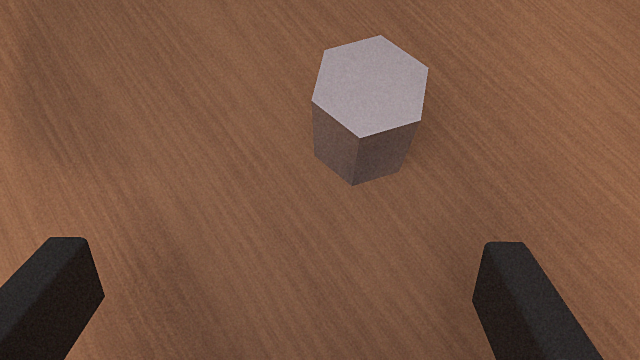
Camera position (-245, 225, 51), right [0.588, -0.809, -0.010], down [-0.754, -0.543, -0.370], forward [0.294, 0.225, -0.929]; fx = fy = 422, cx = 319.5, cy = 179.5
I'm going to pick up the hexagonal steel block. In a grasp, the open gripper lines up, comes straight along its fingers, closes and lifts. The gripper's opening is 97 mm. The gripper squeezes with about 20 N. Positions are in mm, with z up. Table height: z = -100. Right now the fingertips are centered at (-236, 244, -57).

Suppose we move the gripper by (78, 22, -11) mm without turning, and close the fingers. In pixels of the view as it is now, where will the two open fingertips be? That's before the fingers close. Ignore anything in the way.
(237, 54) and (518, 55)

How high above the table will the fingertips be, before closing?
31 mm

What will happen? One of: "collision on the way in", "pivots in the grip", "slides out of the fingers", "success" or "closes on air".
success

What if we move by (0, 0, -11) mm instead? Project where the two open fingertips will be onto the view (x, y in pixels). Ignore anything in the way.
(116, 275) and (464, 279)
